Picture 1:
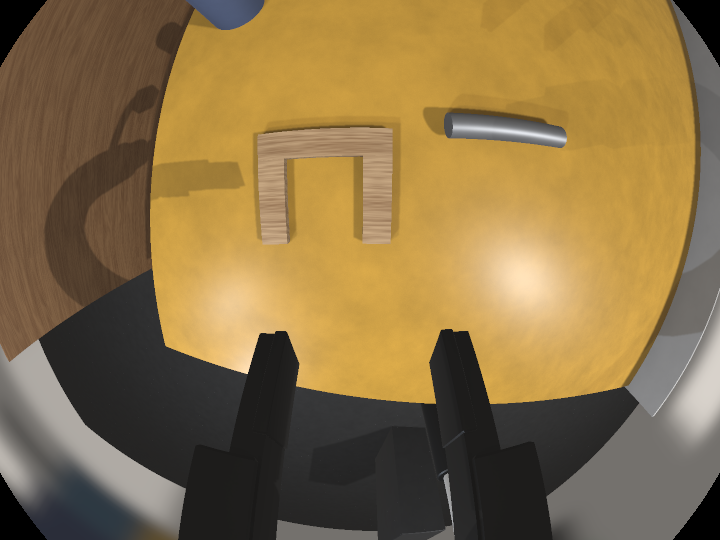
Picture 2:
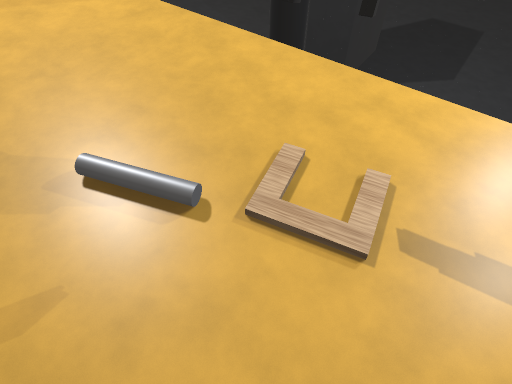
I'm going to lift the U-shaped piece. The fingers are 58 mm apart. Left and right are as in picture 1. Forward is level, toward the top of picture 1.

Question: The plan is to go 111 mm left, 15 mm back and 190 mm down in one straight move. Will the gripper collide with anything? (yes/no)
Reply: yes
